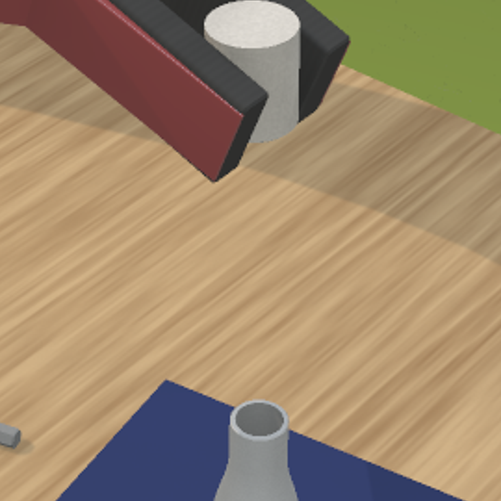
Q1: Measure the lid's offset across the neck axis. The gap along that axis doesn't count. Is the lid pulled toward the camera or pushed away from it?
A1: pulled
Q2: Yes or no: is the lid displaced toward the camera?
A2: Yes
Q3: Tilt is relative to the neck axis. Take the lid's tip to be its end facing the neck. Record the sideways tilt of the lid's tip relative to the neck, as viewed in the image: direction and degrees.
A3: Right, 2°
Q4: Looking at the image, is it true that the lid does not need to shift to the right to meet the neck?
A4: No
